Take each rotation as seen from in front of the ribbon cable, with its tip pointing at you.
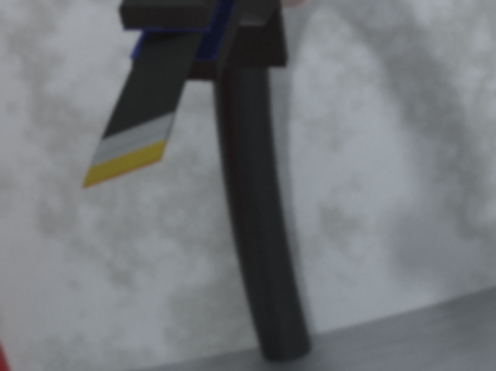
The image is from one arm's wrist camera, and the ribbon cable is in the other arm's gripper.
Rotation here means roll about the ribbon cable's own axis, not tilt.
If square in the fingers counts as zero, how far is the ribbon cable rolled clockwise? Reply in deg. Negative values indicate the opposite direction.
-22.0
